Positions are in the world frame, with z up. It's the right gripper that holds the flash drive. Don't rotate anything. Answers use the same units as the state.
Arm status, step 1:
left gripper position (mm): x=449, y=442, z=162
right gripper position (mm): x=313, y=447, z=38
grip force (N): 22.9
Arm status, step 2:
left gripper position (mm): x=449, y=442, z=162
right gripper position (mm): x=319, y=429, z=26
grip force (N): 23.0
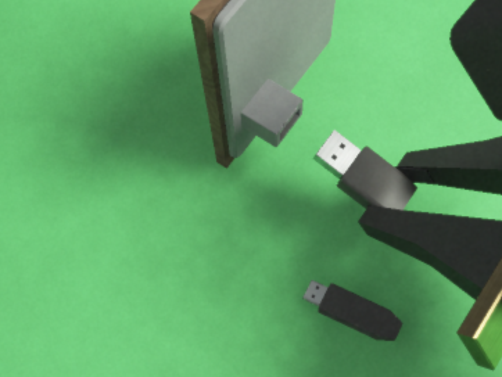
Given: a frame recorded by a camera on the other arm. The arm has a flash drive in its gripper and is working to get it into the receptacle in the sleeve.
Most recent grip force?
23.0 N
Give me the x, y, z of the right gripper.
x=319, y=429, z=26
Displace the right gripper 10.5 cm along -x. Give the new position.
x=214, y=429, z=26
